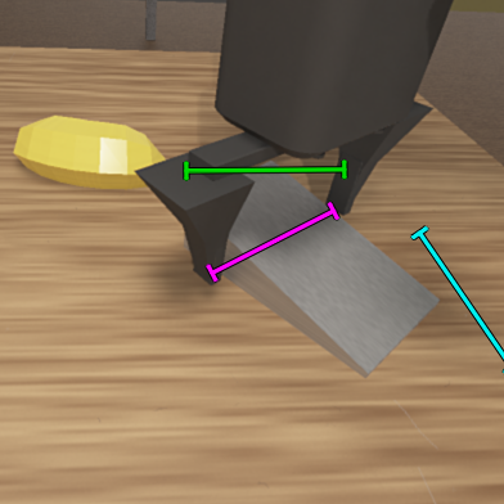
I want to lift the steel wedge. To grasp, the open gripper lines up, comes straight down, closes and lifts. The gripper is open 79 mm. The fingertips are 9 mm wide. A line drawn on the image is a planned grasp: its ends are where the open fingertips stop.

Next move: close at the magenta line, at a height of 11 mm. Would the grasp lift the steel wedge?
Yes.
